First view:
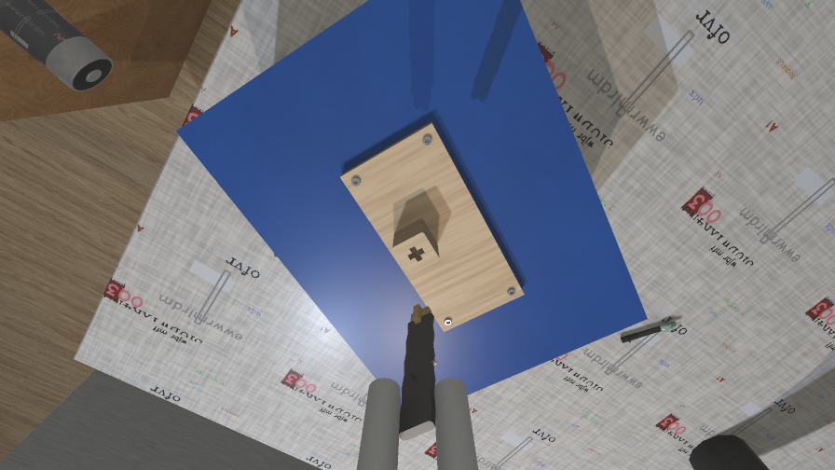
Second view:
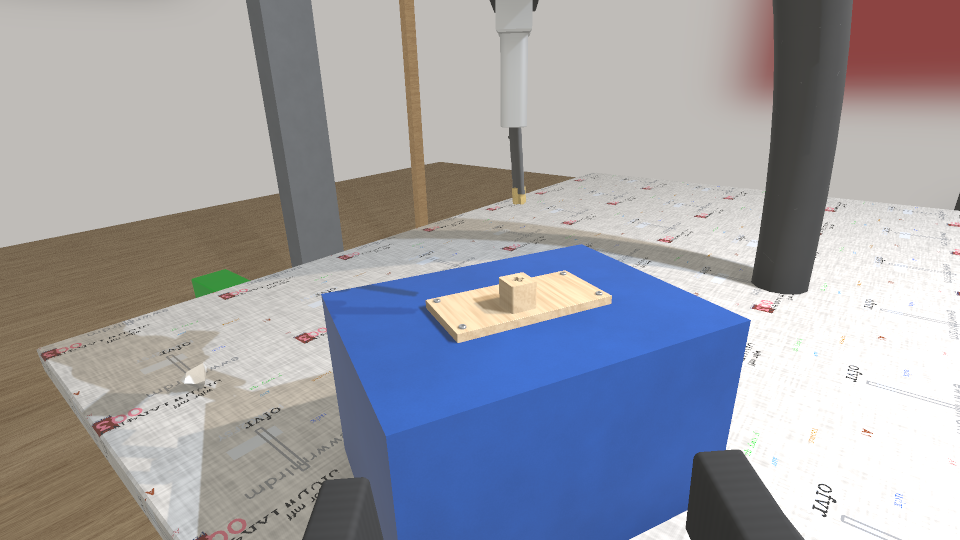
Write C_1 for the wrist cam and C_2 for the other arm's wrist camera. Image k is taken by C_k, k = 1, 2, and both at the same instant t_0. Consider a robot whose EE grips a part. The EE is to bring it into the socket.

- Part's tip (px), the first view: (421, 312)
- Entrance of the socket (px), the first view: (416, 254)
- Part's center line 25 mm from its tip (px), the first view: (419, 356)
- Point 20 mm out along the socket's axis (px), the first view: (416, 275)
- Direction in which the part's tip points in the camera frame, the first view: [0.03, -0.35, 0.94]
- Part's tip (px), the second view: (519, 203)
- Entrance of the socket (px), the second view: (517, 279)
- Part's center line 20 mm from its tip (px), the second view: (517, 166)
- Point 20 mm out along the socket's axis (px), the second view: (517, 246)
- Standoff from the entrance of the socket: 44.6 mm
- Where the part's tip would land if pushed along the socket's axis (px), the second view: (519, 278)
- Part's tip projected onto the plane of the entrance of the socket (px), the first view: (419, 255)
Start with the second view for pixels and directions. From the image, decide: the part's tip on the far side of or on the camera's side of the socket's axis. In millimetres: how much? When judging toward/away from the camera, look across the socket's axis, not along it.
1.5 mm to the far side
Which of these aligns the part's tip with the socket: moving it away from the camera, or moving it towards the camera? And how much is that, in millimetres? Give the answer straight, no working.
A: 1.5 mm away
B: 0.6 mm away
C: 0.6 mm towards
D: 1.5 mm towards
D
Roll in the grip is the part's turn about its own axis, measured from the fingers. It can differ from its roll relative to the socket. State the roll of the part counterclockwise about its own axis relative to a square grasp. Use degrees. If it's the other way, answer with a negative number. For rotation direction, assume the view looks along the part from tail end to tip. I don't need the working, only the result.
30
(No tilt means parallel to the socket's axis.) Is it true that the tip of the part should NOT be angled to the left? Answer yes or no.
no
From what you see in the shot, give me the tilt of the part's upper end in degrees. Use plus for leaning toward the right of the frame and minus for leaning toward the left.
-4°
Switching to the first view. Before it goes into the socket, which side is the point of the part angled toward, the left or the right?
It's angled toward the right.
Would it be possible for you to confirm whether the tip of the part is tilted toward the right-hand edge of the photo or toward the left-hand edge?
It is tilted toward the right-hand edge.
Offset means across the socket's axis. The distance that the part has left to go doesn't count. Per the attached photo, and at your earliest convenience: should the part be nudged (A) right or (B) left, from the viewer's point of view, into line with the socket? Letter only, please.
B
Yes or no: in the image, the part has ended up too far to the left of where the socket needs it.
No
